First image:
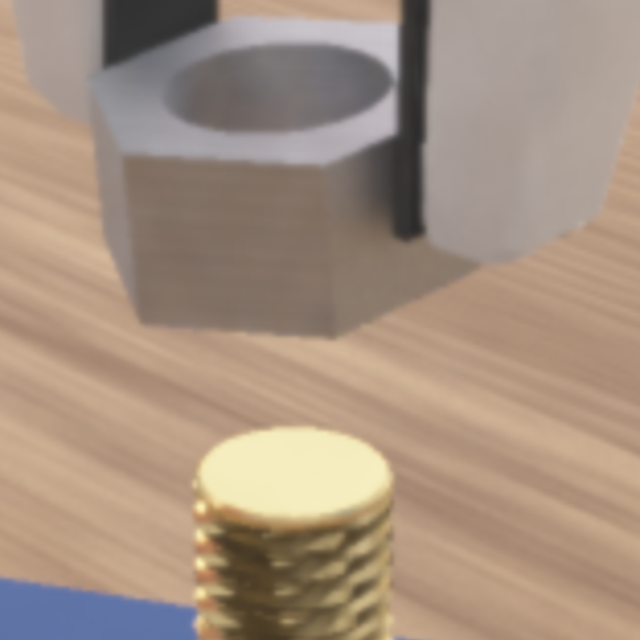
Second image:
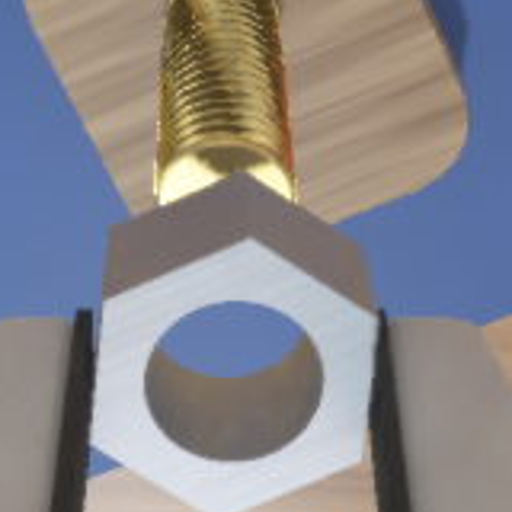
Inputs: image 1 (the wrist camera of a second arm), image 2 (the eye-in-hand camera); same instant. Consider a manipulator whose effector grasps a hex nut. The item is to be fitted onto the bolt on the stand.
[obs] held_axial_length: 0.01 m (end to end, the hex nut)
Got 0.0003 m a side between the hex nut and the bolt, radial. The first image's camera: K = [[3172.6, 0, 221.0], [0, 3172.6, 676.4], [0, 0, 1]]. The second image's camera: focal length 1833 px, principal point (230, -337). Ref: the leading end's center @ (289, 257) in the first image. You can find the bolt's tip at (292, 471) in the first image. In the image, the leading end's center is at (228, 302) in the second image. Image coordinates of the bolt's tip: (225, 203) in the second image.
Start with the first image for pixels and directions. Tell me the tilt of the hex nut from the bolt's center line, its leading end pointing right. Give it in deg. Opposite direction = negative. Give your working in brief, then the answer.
Leading end at (289, 257)
10 mm back along its center line: (277, 90)
If it were straight, that would be at (288, 88)
The difference has a component of 11.3 px left
At about 18.41 px/mm, that's 11.3 / 18.41 = 0.6 mm
Its rear end leans asin(0.6 / 10) = 3° that way, so its leading end points right
Answer: 3
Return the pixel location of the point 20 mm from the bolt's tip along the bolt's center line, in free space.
(290, 148)
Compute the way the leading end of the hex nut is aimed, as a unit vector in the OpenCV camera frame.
[0.08, 0.84, 0.54]
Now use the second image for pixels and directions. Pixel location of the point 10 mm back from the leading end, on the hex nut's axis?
(233, 380)
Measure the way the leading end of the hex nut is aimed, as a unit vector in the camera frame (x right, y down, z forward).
[-0.04, -0.21, 0.98]
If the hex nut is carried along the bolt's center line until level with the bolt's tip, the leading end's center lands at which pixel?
(226, 203)
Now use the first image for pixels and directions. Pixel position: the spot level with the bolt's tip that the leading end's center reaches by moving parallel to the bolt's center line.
(291, 470)
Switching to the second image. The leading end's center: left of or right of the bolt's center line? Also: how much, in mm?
0.1 mm right
